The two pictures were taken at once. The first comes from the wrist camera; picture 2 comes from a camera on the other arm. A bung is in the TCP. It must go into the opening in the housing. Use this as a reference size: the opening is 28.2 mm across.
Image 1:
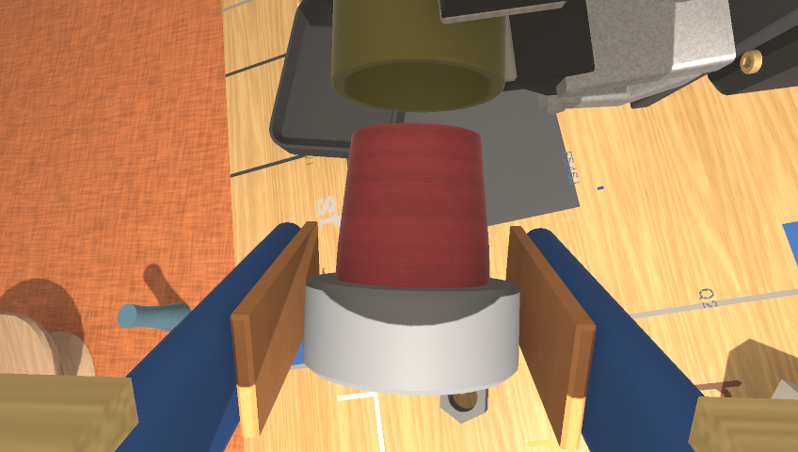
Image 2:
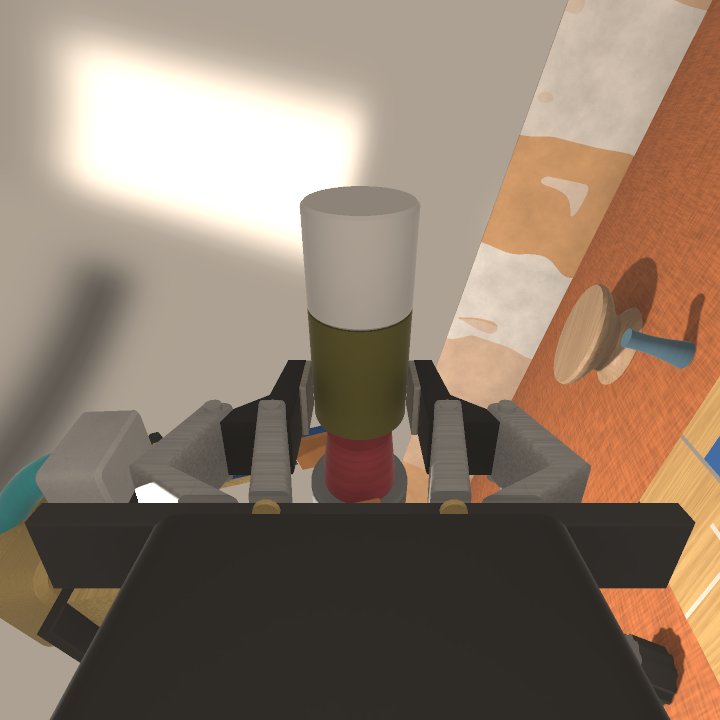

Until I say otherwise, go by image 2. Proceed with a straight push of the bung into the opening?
Yes. It's lined up and straight, so slide it straight in.
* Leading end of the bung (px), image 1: (416,138)
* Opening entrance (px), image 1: (417,90)
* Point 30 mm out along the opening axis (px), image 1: (413,251)
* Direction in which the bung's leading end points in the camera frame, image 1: [0.03, -1.00, 0.02]
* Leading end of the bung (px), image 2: (359,427)
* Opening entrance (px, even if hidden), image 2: (360,409)
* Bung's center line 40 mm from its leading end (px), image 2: (359,497)
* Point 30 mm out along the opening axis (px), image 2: (360,467)
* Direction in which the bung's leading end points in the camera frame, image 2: [0.00, -0.82, -0.57]
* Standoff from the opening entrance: 9 mm
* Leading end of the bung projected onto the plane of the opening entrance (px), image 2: (359,409)
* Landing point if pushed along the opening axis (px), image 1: (417,90)
